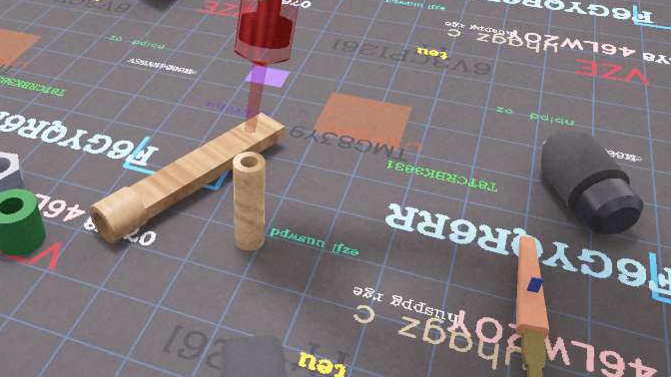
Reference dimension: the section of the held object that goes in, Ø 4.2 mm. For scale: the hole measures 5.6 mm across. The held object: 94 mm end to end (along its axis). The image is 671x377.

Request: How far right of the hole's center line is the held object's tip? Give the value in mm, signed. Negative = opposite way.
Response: 0.3
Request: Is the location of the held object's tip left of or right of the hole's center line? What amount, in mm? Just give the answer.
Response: 0.3 mm right
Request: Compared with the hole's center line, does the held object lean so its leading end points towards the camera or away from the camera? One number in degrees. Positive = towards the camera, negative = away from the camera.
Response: 13
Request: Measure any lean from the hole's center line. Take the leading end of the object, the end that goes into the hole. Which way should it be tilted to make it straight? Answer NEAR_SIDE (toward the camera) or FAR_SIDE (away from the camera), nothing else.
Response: FAR_SIDE
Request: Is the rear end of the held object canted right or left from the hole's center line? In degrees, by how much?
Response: 8° right
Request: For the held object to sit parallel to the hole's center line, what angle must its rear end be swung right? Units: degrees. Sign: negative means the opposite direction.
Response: -8
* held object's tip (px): (249, 130)
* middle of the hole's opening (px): (249, 161)
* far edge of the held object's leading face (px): (249, 128)
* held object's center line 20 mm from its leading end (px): (259, 67)
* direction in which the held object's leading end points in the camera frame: [-0.12, 0.87, 0.49]
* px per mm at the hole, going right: 3.2
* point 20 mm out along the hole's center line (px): (248, 109)
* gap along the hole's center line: 12.4 mm
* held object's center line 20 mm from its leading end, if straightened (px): (249, 73)
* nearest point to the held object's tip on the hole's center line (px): (248, 129)
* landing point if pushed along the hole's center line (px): (250, 162)
